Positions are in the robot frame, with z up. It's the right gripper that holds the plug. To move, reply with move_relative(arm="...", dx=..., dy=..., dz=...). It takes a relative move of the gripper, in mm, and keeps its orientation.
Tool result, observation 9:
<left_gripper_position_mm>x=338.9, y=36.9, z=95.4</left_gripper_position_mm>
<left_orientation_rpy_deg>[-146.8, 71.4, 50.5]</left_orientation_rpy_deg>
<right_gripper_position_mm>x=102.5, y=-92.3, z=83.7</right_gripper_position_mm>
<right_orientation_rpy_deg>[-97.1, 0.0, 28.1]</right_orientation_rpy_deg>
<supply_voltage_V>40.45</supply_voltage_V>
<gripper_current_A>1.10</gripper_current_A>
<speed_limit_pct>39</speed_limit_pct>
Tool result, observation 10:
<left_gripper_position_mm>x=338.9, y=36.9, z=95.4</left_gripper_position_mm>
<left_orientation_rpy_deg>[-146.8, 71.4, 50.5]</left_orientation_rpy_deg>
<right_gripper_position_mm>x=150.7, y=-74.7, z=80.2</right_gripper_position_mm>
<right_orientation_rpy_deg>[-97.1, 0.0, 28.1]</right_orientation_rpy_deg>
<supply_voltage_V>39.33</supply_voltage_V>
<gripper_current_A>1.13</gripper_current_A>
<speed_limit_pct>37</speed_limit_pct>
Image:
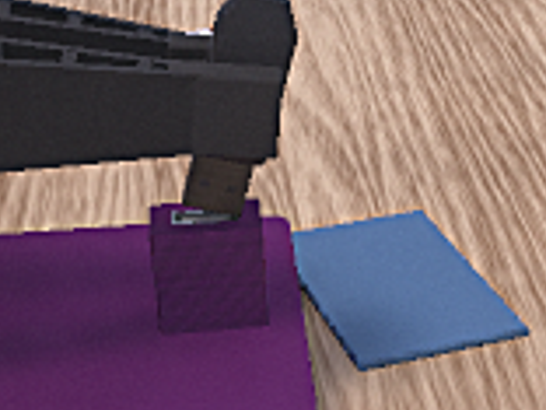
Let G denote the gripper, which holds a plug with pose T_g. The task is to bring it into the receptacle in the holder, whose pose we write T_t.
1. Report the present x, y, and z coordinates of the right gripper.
x=150.7, y=-74.7, z=80.2

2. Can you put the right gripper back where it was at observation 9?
move_relative(arm="right", dx=-48.2, dy=-17.6, dz=3.5)

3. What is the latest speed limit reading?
37%
